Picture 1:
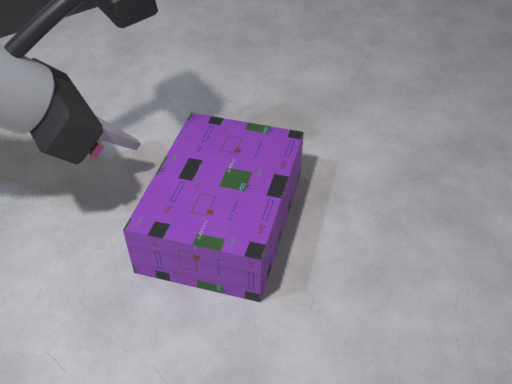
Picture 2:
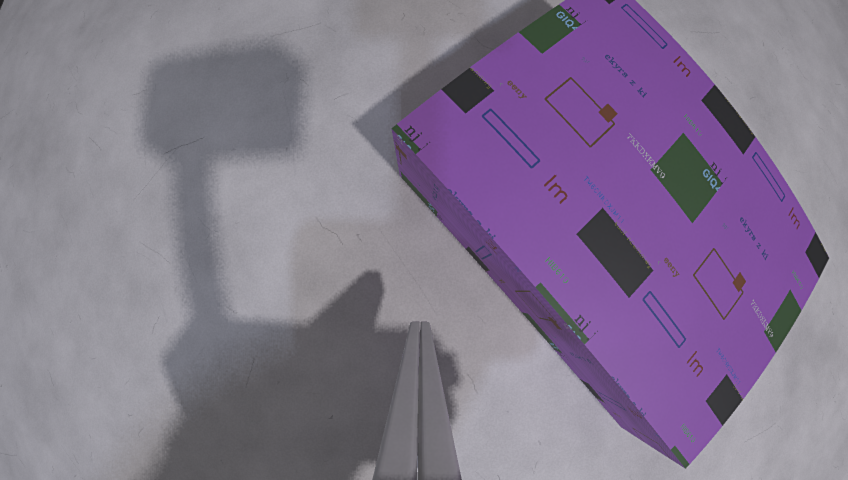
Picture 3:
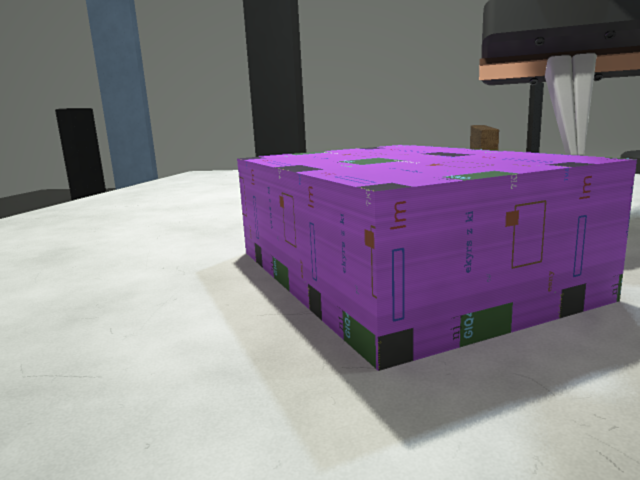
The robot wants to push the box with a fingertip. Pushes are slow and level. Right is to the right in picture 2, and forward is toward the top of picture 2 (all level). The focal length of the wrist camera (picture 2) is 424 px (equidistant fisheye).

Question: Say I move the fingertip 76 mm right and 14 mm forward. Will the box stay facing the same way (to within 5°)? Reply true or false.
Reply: false

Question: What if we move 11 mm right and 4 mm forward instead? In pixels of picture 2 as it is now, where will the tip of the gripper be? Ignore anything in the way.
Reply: (455, 315)

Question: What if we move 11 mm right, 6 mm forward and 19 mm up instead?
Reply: (459, 311)

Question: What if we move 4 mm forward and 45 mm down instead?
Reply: (420, 308)

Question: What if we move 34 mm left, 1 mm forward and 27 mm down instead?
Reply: (329, 318)

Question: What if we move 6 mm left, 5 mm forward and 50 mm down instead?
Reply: (405, 306)

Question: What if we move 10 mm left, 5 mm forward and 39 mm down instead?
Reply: (394, 306)

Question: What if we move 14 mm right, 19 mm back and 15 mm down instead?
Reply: (461, 379)
